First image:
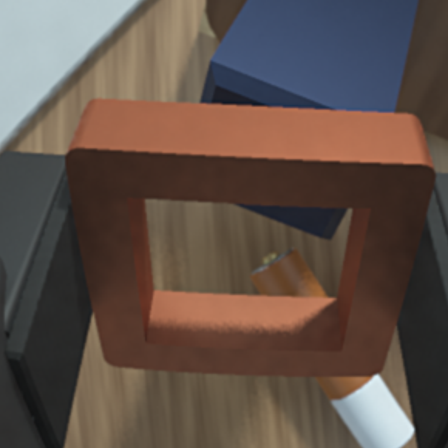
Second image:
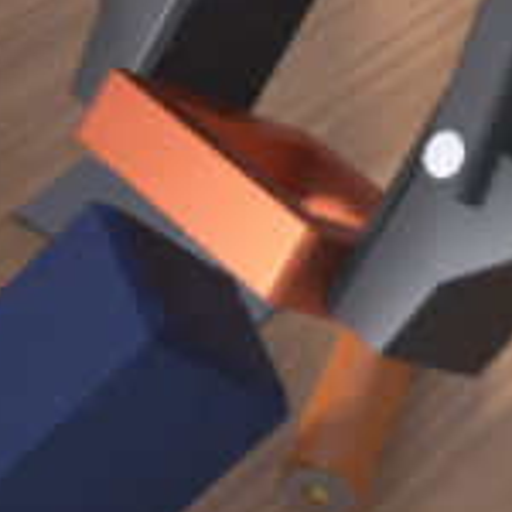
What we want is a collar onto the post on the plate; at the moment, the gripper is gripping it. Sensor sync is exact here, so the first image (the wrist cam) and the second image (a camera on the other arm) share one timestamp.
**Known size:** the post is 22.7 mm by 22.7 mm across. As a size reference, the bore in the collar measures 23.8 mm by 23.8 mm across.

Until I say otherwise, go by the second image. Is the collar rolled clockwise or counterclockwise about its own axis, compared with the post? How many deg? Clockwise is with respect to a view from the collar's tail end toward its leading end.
counterclockwise, 12 deg
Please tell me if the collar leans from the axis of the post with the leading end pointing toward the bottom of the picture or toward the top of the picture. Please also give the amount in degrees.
down, 16 deg
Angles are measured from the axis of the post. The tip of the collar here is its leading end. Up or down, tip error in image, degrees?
Down 16°
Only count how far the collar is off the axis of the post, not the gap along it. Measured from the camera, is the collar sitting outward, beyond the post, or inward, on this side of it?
Outward
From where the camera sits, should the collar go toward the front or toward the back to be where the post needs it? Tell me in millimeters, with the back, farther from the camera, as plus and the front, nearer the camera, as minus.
-0.9 mm
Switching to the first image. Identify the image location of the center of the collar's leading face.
(247, 230)
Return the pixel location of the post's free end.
(272, 167)
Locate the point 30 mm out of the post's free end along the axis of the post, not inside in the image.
(190, 372)
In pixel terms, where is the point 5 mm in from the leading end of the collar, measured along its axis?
(246, 260)
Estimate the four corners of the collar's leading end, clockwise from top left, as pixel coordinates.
(83, 95), (423, 112), (373, 325), (115, 314)
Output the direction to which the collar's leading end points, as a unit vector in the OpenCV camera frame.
[-0.05, -0.54, 0.84]
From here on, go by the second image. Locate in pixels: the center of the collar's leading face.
(271, 245)
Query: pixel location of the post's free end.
(202, 298)
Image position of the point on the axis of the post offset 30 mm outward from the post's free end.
(399, 115)
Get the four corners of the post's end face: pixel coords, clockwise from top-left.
(118, 206), (233, 276), (286, 390), (168, 323)
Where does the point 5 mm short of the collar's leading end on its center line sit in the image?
(294, 206)
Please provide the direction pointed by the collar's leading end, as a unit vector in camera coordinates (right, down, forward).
[-0.51, 0.83, 0.23]
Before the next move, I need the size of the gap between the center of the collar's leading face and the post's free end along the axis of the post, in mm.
9.6 mm
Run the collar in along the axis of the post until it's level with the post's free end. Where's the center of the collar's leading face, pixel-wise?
(210, 302)
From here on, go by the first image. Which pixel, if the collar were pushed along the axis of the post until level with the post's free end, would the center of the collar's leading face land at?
(270, 174)
